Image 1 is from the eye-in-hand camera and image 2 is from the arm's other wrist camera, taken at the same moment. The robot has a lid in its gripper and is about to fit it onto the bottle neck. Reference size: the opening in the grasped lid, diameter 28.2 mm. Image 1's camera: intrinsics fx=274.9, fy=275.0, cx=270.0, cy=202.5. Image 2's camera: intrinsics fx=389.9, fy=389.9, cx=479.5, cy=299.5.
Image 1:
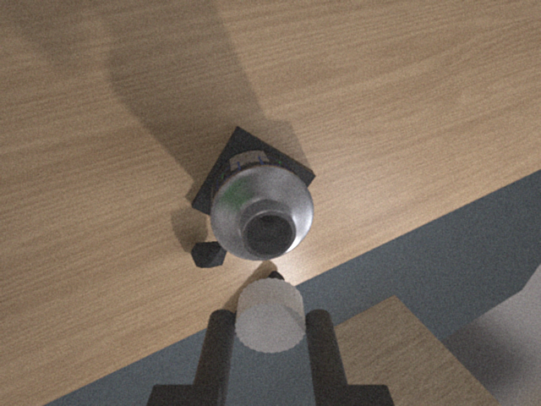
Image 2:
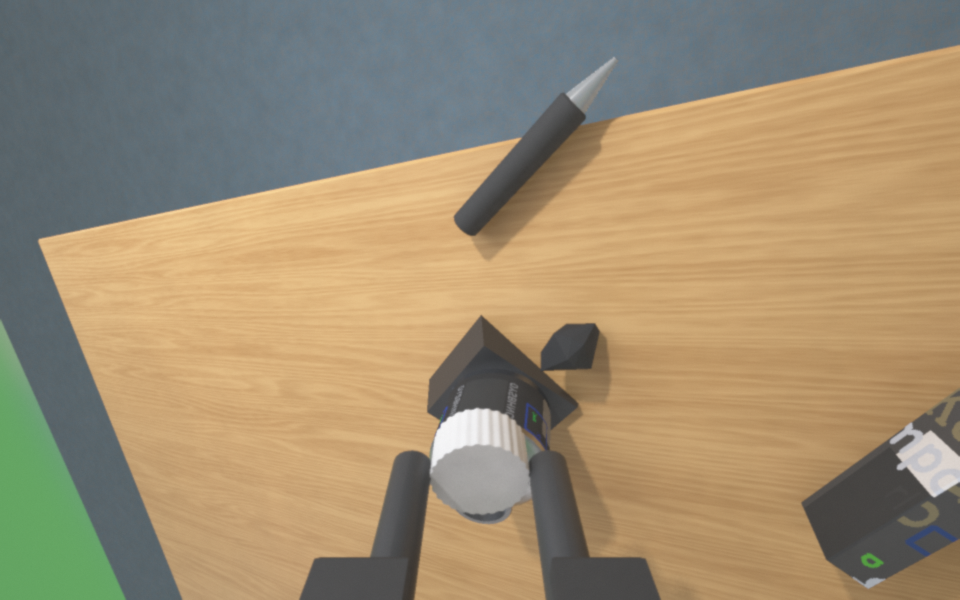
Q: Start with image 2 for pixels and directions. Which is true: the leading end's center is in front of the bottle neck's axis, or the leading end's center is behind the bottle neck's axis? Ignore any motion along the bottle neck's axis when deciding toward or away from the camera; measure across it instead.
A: in front

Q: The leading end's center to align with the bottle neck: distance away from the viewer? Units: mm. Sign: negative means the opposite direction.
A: 39

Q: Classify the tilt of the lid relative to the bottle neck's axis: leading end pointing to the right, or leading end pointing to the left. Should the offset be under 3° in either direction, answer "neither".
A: left

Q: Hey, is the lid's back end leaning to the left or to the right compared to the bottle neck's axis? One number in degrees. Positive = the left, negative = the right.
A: -10

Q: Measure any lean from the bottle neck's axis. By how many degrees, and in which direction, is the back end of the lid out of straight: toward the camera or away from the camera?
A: 3°, toward the camera

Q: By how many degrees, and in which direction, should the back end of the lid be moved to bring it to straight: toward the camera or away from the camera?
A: 3°, away from the camera
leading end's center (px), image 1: (270, 302)
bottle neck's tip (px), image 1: (269, 235)
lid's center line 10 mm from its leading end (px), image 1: (270, 318)
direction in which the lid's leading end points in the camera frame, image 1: [0.00, -0.43, 0.90]
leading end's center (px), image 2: (479, 443)
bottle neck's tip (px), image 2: (480, 504)
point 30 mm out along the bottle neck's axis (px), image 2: (466, 580)
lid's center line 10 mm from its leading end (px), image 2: (479, 465)
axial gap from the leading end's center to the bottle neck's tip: 3 mm
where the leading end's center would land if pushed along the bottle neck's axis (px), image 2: (481, 437)
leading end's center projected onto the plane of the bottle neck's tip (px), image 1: (269, 298)
